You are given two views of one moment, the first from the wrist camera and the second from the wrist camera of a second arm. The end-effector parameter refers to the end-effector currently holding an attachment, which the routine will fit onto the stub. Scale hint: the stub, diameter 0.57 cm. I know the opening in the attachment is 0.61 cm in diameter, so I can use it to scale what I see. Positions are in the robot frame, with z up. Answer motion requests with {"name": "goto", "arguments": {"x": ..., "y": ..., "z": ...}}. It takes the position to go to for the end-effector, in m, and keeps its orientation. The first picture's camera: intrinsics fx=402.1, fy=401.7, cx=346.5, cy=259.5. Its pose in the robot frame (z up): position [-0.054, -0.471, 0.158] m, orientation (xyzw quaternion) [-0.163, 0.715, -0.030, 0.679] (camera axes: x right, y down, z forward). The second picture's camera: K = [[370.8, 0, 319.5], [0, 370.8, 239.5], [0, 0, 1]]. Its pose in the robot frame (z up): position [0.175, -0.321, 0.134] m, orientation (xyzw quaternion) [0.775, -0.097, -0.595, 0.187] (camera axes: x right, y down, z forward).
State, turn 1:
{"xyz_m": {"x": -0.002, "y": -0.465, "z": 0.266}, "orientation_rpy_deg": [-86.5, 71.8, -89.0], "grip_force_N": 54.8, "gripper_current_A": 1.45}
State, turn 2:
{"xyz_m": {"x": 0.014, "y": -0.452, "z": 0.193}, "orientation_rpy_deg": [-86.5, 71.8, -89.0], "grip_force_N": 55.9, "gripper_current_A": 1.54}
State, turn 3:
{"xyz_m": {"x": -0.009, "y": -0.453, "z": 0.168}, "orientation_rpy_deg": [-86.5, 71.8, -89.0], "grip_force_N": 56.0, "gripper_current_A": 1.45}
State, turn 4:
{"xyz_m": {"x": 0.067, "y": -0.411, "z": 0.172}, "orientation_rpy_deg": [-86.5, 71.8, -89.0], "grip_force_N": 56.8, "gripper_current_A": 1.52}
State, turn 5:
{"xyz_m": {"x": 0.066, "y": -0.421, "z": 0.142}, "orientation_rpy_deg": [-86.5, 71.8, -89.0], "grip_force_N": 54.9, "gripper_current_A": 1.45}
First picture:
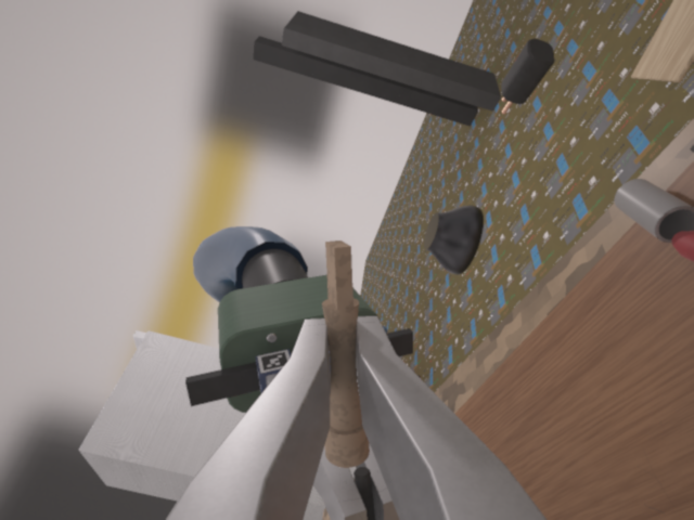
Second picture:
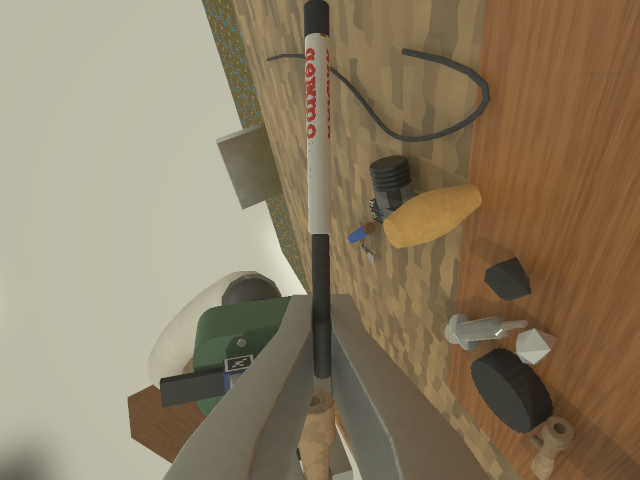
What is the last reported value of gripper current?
1.45 A

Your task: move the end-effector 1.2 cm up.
{"name": "goto", "arguments": {"x": 0.066, "y": -0.421, "z": 0.154}}

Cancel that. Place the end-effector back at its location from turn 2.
{"name": "goto", "arguments": {"x": 0.014, "y": -0.452, "z": 0.193}}
